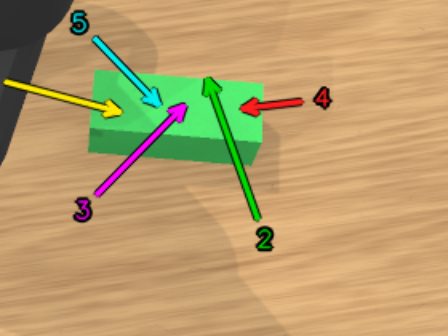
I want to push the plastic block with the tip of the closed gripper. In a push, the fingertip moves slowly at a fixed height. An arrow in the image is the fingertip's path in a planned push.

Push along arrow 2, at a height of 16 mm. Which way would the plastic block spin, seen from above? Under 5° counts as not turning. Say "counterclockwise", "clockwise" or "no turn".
counterclockwise
